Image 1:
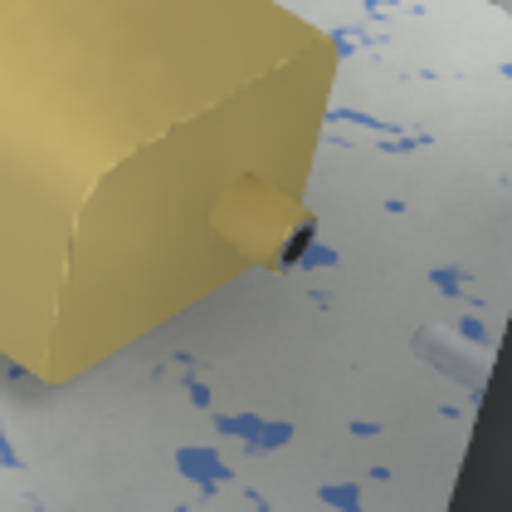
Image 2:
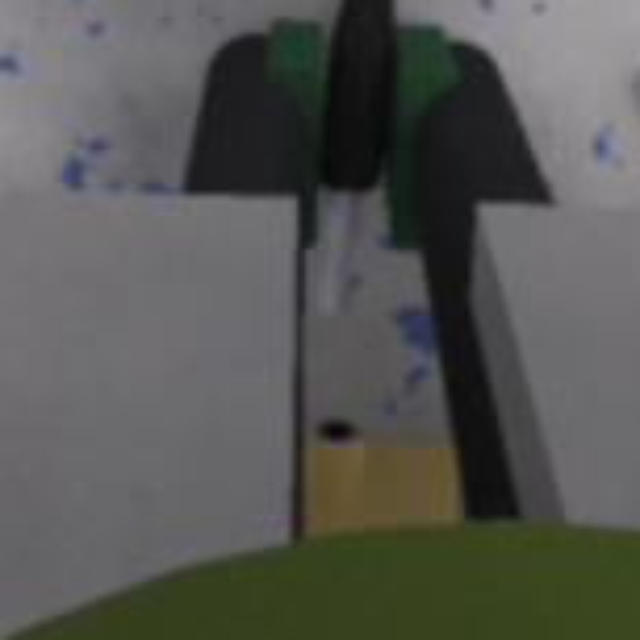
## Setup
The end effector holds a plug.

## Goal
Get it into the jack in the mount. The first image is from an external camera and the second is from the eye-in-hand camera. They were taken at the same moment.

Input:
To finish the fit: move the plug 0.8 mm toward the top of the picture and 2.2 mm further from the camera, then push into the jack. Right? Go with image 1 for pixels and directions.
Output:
Not yet. That move goes the wrong way. Swing the plug's tail end 2° toward the bottom of the picture and 6° further from the camera, pivoting on its tip. Shift the plug 0.8 mm toward the top of the picture and 2.2 mm nearer to the camera. Then push it straight in.
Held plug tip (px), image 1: [421, 336]
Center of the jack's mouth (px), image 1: [297, 245]
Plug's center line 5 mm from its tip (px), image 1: [460, 359]
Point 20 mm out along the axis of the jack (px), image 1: [455, 348]
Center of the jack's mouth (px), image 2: [336, 431]
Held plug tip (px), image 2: [332, 308]
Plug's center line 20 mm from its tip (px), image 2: [349, 162]
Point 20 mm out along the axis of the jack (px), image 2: [343, 282]
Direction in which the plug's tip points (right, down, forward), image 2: [-0.12, 0.93, 0.34]
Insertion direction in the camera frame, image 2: [-0.06, 0.97, 0.25]
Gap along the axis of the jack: 15.4 mm
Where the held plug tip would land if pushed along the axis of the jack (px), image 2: [326, 421]
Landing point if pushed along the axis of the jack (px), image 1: [300, 257]
